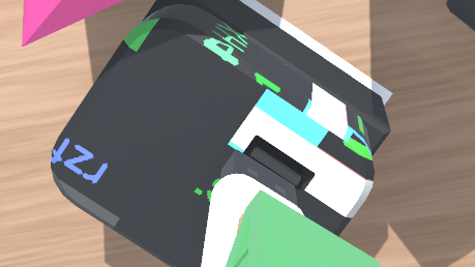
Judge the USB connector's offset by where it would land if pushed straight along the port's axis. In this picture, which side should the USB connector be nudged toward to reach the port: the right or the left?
It should be nudged toward the right.
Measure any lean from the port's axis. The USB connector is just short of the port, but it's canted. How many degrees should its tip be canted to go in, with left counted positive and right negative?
-5°
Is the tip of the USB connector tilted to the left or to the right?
The tip is tilted to the left.
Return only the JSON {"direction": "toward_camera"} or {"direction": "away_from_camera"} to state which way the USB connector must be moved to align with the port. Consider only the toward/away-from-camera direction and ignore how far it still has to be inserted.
{"direction": "toward_camera"}
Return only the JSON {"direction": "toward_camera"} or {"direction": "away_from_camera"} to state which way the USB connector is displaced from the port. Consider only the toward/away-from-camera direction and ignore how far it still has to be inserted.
{"direction": "away_from_camera"}
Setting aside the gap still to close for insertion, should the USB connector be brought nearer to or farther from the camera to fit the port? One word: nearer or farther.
nearer
